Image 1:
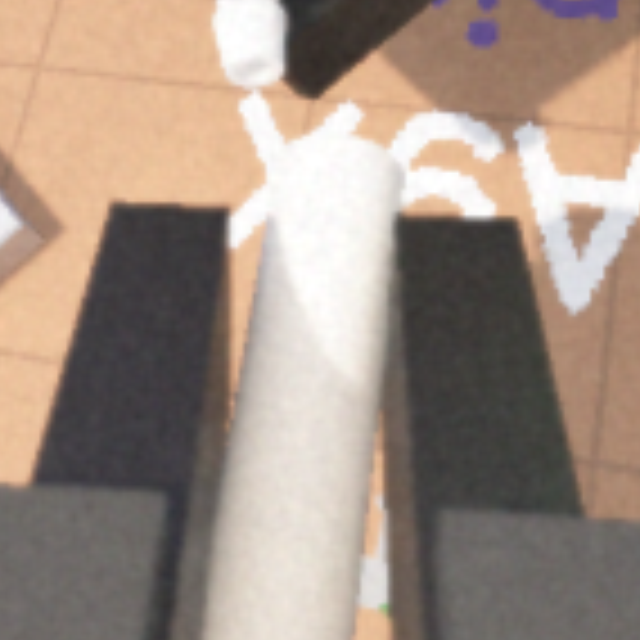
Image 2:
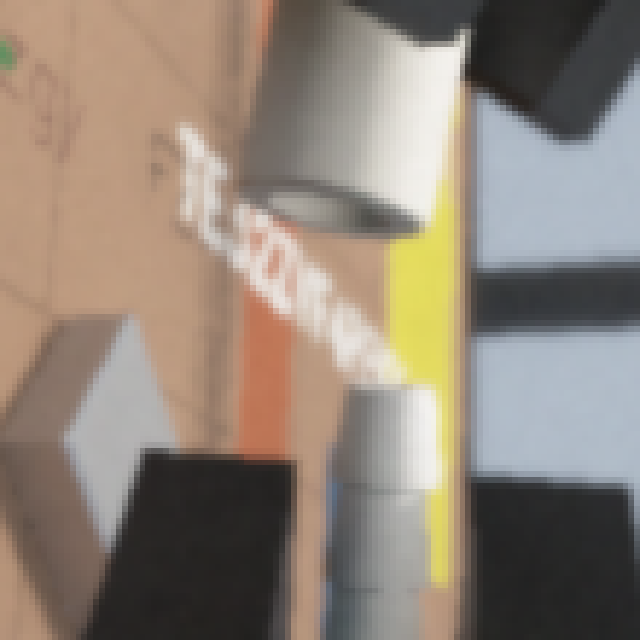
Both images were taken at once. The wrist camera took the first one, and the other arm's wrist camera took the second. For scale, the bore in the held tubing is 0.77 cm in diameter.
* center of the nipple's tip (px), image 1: [254, 71]
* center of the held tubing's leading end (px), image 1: [341, 167]
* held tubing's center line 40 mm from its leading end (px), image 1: [277, 607]
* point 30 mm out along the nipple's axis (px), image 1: [281, 361]
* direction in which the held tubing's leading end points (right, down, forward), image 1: [0.18, -0.83, 0.54]
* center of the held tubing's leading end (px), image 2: [329, 213]
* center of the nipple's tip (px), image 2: [390, 385]
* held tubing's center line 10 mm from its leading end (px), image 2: [361, 59]
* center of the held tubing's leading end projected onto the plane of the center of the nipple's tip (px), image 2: [317, 387]
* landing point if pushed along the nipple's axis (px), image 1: [328, 74]
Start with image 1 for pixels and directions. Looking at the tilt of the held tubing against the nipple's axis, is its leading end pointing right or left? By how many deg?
right, 13 degrees
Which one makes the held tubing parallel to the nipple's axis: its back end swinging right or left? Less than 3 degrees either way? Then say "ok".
right
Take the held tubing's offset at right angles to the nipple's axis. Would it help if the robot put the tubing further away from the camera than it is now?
No
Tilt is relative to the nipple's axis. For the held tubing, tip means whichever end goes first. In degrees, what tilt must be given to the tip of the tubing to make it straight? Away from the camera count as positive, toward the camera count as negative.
-2°
